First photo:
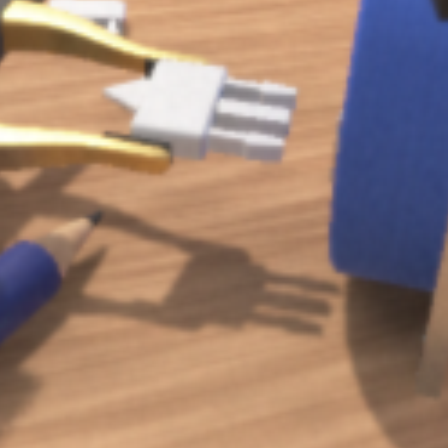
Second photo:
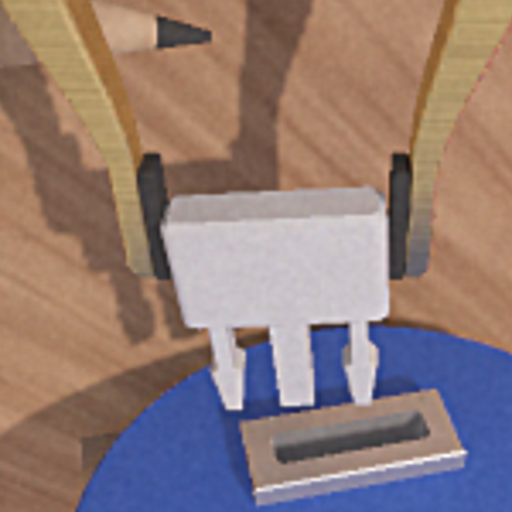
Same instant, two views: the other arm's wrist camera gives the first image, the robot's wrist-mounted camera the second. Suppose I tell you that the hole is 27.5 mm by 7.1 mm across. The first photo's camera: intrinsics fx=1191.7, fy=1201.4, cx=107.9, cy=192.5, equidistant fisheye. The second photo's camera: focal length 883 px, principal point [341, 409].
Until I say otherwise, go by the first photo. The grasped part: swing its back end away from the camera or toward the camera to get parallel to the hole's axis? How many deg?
away, 3°

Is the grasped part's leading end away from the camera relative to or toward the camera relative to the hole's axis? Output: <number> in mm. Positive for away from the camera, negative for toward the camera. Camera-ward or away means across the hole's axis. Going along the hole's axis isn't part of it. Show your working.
The first photo: leading end at [289, 125], hole at [345, 120]
The second photo: leading end at [298, 395], hole at [351, 436]
Let g be the gap along the axis, d the offset away from the first photo's camera, and s the offset downward in the first photo
s ≈ 3.5 mm
In the first photo it looks 13.3 mm out along the axis: 1.0 g - 0.09 d = 13.3
In the second photo it looks -8.6 mm across the axis (right is positive): 0.78 d - 0.62 s = -8.6
Solving: g = 12.6 mm, d = -8.2 mm
=> -8.2

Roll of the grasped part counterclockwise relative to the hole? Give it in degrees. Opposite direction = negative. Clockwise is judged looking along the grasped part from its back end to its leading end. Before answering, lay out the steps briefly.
Across its leading end, its midline runs from [288, 134] to [290, 116]
Matched to the hole, that would run from [288, 135] to [290, 114]
So it's rolled about 13° clockwise
=> -13
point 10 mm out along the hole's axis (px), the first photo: [306, 113]
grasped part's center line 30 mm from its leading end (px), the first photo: [170, 106]
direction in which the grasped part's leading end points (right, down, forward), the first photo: [0.96, 0.16, -0.22]
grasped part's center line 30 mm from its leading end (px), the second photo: [278, 245]
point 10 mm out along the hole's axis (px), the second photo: [351, 396]
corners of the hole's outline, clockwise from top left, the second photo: [270, 435], [420, 409], [432, 437], [277, 465]
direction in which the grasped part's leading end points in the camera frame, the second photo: [0.06, 0.68, 0.73]
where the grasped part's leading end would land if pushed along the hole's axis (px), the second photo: [301, 446]
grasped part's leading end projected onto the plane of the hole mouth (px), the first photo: [339, 134]

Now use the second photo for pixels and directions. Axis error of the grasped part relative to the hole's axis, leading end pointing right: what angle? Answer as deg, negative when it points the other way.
3

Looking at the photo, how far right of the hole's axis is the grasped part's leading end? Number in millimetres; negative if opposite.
-8.7

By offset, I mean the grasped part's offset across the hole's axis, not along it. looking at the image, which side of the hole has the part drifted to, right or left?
left
